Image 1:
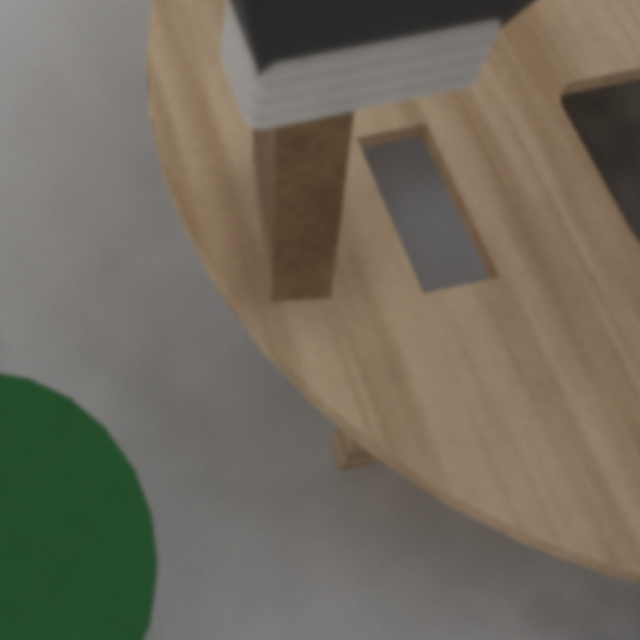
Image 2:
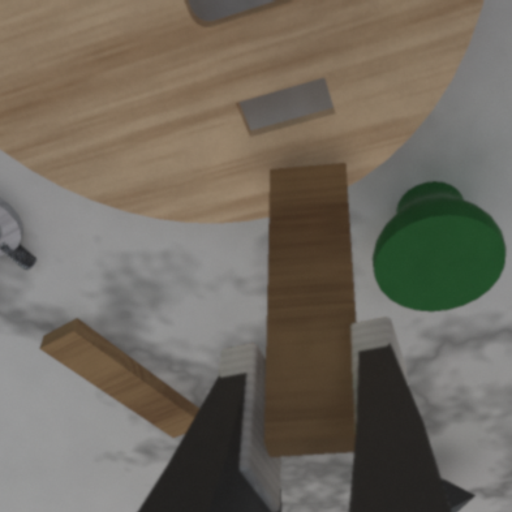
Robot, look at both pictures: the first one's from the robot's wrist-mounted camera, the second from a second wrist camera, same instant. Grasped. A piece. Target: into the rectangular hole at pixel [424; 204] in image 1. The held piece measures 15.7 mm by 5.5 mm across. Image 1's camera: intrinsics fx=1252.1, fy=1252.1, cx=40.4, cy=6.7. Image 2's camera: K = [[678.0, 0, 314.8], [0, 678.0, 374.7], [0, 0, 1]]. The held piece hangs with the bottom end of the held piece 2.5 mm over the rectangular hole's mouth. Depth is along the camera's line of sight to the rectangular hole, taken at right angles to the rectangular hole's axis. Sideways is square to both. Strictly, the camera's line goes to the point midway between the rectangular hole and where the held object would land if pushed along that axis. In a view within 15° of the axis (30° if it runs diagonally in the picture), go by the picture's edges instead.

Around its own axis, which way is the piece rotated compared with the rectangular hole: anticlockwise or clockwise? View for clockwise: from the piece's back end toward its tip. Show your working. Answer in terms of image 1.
Across its tip, its midline runs from [261, 226] to [318, 222]
Matched to the rectangular hole, that would run from [262, 231] to [317, 217]
So it's rolled about 11° clockwise
Answer: Clockwise

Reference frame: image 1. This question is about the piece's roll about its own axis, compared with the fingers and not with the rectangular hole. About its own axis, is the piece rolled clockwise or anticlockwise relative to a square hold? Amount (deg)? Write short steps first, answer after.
Across its tip, its midline runs from [261, 226] to [318, 222]
Square in the fingers, that would run from [262, 231] to [317, 217]
So it's rolled about 11° clockwise
Answer: Clockwise, 11°

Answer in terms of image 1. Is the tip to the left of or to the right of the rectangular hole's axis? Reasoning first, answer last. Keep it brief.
Tip at [289, 224], rectangular hole at [424, 204]
Gap along the axis ≈ 2.5 mm
Pushed straight in, it lands at [286, 236]
Its miss has a component of 119.3 px to the left
Scale that way ≈ 10.48 px/mm
Offset = 119.3 / 10.48 = 11.4 mm
Answer: Left

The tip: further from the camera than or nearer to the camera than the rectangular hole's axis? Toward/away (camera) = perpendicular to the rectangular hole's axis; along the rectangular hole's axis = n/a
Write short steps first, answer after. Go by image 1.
Image 1: tip at [289, 224], rectangular hole at [424, 204]
Image 2: tip at [309, 176], rectangular hole at [286, 108]
Let g be the gap along the axis, d the offset away from image 1's camera, and s the offset to the right in image 1
s ≈ -11.4 mm
In image 1 it looks -7.1 mm out along the axis: 0.53 g + 0.85 d + 0.07 s = -7.1
In image 2 it looks 12.8 mm out along the axis: 0.51 g - 0.24 d - 0.83 s = 12.8
Solving: g = 2.4 mm, d = -8.9 mm
Answer: Nearer

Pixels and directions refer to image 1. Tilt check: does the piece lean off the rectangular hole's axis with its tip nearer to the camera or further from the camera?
Further

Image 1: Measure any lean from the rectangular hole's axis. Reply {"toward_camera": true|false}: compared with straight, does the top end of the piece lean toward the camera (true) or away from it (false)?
{"toward_camera": true}

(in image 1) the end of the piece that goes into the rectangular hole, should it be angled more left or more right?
left

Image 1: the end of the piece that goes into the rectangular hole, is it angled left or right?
right
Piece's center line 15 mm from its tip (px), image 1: [294, 146]
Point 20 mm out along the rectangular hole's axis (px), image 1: [473, 94]
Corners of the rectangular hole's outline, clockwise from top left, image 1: [356, 137], [426, 123], [499, 277], [423, 293]
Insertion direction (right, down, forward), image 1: [0.03, 0.61, 0.79]
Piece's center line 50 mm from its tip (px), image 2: [313, 381]
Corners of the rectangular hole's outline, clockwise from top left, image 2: [235, 102], [324, 77], [335, 113], [250, 137]
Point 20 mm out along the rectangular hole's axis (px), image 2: [282, 170]
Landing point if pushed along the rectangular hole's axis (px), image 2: [309, 169]

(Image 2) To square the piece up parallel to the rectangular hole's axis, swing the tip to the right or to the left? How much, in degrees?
Right, 1°
